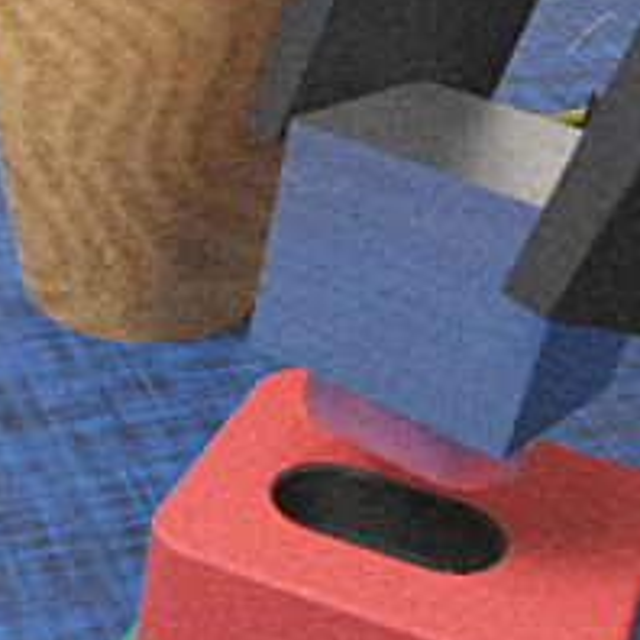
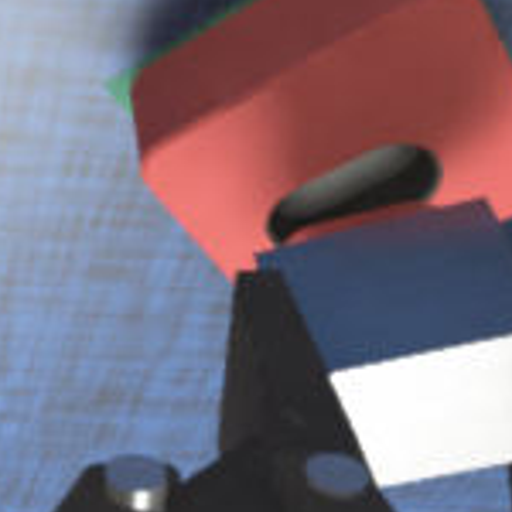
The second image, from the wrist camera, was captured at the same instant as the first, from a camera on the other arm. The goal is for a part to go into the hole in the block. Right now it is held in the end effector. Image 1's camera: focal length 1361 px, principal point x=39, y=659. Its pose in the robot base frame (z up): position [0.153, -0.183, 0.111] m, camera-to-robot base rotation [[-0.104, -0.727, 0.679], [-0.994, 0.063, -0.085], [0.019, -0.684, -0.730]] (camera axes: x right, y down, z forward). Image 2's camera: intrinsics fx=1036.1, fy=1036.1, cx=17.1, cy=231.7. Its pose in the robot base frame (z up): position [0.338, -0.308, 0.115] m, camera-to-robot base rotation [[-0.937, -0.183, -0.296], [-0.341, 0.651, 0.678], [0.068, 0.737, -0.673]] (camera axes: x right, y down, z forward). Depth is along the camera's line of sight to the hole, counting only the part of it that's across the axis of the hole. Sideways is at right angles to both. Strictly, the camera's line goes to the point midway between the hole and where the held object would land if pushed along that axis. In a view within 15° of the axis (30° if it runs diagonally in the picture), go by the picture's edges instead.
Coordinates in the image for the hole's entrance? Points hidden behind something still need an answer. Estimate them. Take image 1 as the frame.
x=386, y=515
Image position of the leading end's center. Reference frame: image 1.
x=407, y=436
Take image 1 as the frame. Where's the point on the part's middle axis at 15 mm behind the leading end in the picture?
x=449, y=291
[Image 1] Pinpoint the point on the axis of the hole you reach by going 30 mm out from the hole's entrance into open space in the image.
x=467, y=234
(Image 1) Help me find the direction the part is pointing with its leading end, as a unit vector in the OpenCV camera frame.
[-0.09, 0.77, 0.63]
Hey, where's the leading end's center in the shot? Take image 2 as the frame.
x=364, y=246
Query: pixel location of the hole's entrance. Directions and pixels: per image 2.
x=352, y=202
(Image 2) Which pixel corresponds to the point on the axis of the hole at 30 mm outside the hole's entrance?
x=415, y=375
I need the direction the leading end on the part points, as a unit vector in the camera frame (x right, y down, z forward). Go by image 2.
[0.02, -0.65, 0.76]
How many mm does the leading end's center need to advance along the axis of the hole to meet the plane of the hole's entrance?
9.0 mm
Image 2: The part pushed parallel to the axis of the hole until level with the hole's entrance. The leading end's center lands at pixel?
x=348, y=200
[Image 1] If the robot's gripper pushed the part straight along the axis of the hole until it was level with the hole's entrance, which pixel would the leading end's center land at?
x=385, y=511
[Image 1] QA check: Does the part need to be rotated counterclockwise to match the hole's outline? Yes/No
Yes
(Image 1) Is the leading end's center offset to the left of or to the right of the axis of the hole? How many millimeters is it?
left, 0.2 mm
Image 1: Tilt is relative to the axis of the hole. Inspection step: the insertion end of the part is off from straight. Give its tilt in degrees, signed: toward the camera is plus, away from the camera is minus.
2.6°
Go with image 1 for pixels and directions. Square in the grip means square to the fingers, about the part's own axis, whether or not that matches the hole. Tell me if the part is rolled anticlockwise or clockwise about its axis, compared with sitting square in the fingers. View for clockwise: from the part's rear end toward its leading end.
anticlockwise
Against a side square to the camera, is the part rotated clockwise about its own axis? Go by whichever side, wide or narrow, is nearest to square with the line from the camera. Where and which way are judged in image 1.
yes
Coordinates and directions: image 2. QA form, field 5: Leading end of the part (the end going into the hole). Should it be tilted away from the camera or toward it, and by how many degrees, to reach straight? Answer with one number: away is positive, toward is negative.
-2.6°
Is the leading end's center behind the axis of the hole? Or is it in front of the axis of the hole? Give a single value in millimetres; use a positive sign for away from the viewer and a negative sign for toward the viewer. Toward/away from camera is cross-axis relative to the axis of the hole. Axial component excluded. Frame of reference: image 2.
-0.7
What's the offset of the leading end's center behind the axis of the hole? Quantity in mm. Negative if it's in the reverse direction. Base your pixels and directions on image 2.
-0.7
